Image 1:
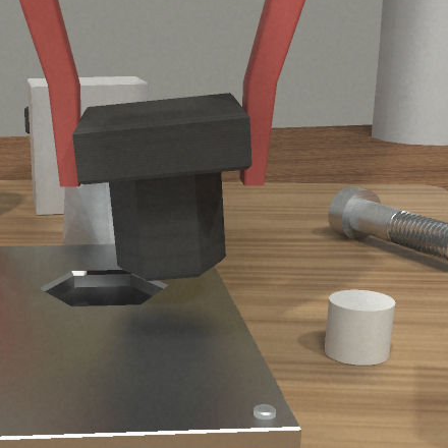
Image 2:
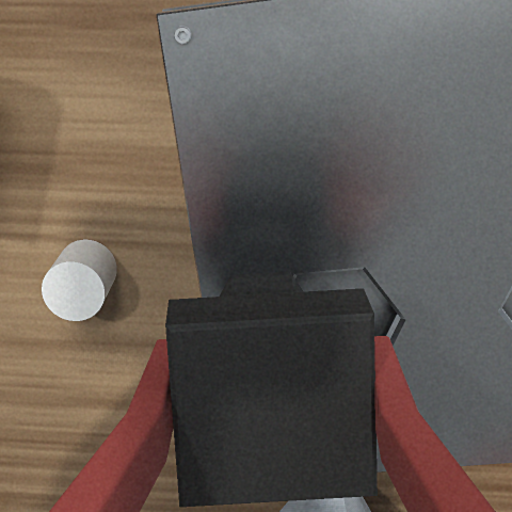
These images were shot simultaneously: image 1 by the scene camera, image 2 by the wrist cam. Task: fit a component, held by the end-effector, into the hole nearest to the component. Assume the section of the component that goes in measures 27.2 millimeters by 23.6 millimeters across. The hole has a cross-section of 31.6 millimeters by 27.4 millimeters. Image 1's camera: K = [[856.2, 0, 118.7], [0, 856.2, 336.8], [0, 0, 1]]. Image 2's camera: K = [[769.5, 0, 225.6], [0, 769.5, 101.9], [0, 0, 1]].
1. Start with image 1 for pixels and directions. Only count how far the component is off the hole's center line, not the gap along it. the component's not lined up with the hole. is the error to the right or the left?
to the right

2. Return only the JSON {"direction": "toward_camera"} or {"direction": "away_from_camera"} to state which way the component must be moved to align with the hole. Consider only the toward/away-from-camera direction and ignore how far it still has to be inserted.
{"direction": "away_from_camera"}

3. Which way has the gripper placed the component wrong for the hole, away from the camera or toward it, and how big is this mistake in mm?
Toward the camera, 7 mm.

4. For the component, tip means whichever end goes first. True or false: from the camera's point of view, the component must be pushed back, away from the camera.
True

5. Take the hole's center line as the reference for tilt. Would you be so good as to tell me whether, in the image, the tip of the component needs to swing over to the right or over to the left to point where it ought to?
It needs to swing 5° over to the left.

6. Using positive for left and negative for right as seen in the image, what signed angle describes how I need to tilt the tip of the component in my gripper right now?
5°
